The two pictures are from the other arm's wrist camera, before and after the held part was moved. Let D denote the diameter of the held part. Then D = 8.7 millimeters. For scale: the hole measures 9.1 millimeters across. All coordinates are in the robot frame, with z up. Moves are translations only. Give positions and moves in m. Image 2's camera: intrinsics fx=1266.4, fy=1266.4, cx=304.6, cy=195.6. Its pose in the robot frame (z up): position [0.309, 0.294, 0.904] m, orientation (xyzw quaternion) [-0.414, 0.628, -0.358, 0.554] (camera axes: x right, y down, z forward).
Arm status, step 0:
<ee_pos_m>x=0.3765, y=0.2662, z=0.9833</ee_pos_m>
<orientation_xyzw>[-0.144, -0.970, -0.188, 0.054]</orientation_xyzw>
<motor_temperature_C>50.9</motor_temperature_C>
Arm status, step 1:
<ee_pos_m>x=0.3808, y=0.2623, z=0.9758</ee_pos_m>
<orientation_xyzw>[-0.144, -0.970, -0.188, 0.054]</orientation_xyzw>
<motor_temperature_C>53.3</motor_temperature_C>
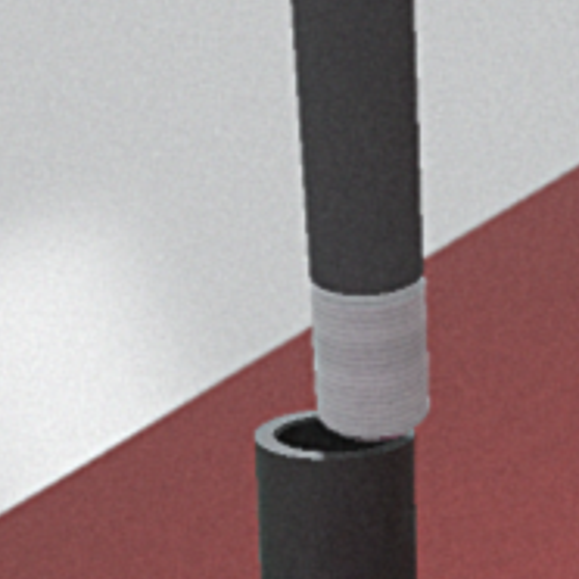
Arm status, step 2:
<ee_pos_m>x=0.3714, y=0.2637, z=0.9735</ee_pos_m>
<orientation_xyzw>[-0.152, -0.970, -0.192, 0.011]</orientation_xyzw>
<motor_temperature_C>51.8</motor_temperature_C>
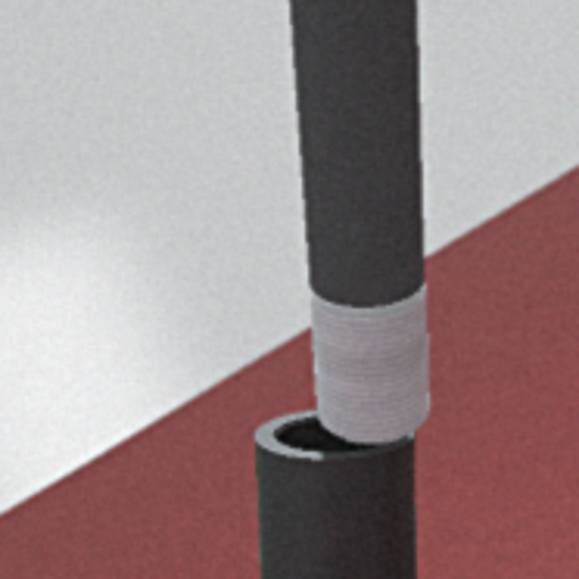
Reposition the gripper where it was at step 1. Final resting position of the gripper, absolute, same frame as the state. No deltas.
x=0.3808, y=0.2623, z=0.9758
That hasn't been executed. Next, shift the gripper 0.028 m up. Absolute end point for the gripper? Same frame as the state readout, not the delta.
x=0.3714, y=0.2637, z=1.0015
